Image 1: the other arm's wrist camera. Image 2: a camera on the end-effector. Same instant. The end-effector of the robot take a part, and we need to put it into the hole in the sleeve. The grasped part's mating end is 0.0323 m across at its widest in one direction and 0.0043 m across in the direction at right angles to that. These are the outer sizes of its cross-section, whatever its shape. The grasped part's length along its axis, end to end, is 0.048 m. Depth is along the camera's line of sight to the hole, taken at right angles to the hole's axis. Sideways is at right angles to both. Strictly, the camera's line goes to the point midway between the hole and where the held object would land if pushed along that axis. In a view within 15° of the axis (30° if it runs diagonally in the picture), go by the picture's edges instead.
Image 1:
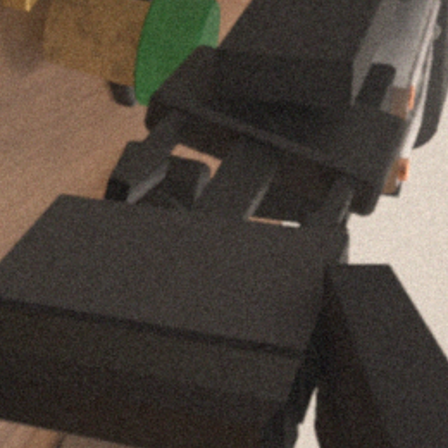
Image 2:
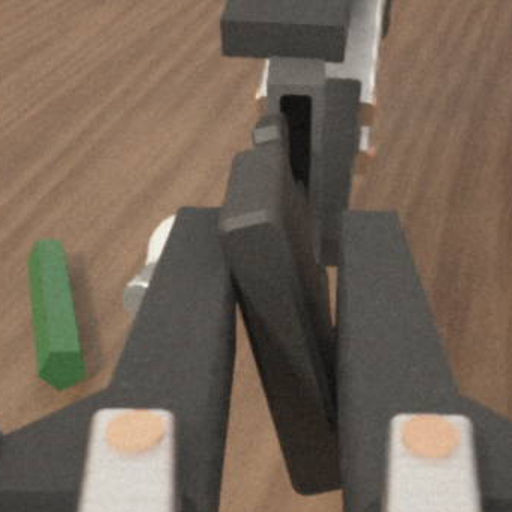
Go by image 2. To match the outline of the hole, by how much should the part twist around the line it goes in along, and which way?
Clockwise, 16°.
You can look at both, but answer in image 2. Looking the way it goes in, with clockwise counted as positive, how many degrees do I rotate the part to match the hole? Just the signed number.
+16
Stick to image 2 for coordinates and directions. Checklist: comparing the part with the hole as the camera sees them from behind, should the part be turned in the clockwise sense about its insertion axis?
Yes
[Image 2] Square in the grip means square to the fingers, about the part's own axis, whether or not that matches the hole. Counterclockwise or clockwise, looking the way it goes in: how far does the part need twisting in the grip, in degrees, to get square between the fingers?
clockwise, 16 degrees
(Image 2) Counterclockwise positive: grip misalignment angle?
+16°
